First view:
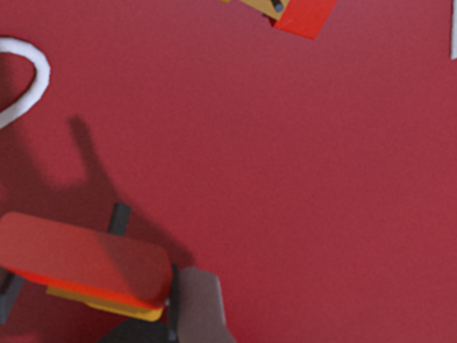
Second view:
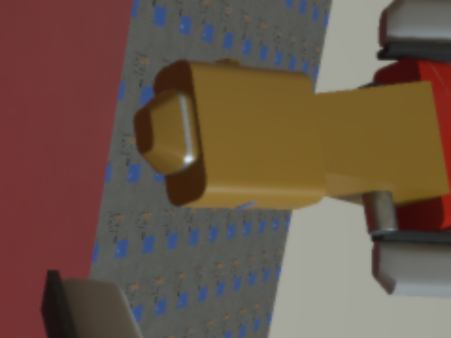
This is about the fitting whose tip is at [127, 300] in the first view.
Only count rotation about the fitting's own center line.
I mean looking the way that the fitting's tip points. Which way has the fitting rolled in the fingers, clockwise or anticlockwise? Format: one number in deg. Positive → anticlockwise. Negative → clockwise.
-8.3
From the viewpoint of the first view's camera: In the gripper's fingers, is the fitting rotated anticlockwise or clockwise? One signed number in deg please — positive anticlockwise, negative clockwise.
-8.3
